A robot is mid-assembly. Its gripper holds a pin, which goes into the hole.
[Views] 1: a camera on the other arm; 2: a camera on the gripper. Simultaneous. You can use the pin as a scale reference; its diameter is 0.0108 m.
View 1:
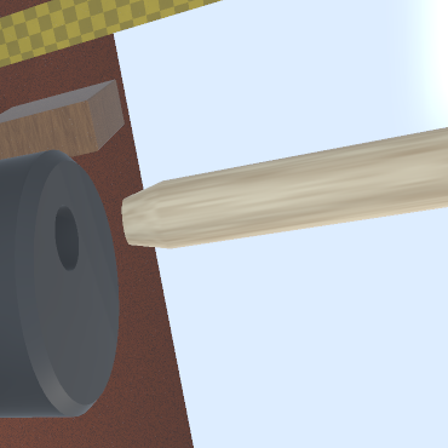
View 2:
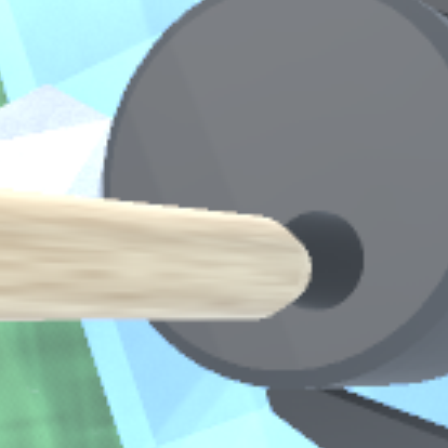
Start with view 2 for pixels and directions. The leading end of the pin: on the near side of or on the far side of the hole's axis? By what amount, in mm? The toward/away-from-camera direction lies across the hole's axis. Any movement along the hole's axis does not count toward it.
Far side, 0.2 mm

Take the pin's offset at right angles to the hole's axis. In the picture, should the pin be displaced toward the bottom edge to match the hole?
No

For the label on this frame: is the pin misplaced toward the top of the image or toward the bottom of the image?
Bottom

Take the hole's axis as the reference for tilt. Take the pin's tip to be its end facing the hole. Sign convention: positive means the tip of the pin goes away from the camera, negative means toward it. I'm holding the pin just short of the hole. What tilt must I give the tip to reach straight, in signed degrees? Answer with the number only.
4

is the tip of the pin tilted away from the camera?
no

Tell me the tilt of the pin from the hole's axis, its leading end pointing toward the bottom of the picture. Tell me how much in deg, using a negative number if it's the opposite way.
-2

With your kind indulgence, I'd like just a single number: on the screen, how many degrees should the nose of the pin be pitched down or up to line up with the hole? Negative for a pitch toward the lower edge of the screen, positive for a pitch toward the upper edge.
-2°
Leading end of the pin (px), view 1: (127, 221)
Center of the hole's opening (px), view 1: (67, 238)
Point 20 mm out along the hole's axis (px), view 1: (184, 223)
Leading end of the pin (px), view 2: (279, 269)
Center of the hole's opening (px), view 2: (316, 260)
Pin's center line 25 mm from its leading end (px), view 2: (169, 263)
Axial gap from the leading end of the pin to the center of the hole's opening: 10.8 mm
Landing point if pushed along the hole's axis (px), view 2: (312, 273)
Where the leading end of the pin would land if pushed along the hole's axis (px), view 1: (66, 230)
